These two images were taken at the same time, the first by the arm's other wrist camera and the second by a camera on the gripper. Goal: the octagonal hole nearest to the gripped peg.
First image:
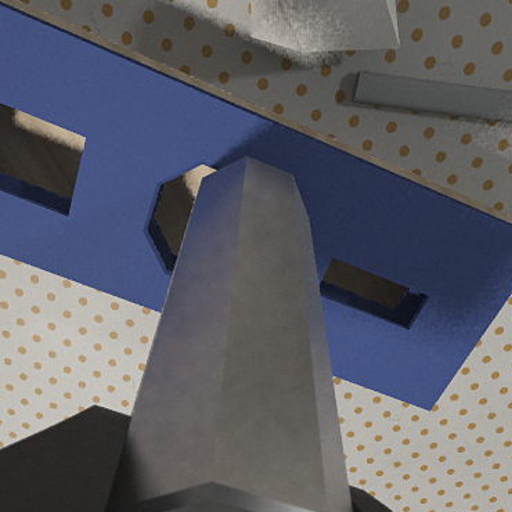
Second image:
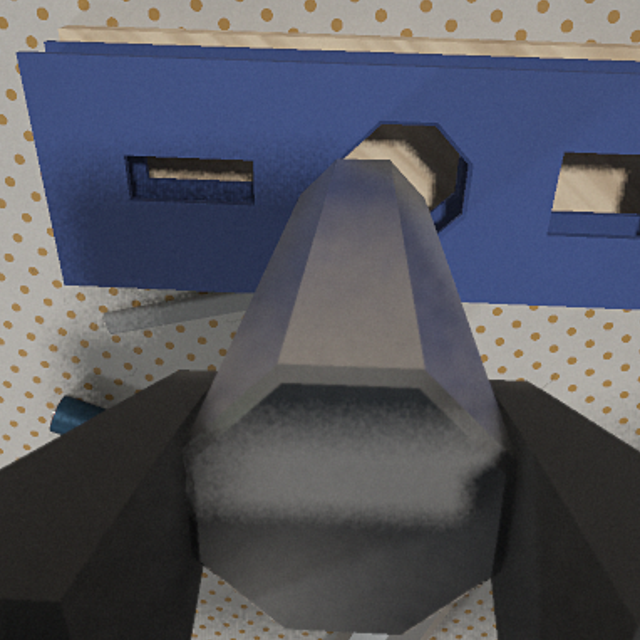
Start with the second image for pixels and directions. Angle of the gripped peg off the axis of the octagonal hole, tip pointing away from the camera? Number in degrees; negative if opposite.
8

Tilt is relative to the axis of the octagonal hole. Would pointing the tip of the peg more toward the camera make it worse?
No

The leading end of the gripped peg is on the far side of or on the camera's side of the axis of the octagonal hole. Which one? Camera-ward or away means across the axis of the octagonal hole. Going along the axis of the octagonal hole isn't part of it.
Far side

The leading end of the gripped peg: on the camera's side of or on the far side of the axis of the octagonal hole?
Far side

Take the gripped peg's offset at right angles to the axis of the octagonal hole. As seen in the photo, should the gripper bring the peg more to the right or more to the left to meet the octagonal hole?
It should bring it more to the right.

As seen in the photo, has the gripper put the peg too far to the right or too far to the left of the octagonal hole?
It has put it too far to the left.
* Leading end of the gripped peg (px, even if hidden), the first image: (247, 219)
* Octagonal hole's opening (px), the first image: (204, 229)
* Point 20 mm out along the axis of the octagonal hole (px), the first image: (200, 247)
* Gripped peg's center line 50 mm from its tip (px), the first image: (241, 307)
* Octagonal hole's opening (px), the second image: (403, 189)
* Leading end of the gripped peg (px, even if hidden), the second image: (361, 221)
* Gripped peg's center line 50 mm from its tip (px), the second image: (358, 286)
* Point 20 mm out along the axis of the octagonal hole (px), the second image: (407, 219)
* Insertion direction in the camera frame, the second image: [0.04, -0.53, 0.85]
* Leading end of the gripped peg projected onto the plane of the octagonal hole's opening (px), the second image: (361, 216)
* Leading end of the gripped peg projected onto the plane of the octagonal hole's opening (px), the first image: (247, 216)
